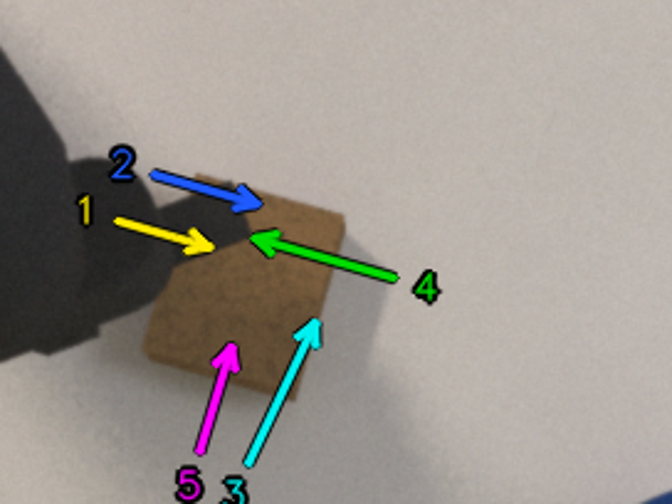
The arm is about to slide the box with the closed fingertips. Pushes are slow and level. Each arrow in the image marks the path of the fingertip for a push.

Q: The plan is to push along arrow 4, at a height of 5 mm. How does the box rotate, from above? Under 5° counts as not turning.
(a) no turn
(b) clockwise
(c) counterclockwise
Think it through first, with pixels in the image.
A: The push goes from (393, 277) to (255, 238).
In the image, it goes mostly left.
The center of mass is at (245, 288). Projected to the push's height, it's at (247, 294).
The push's line passes above the center of mass.
Pushing left, above the center of mass, turns it counterclockwise.
Answer: c
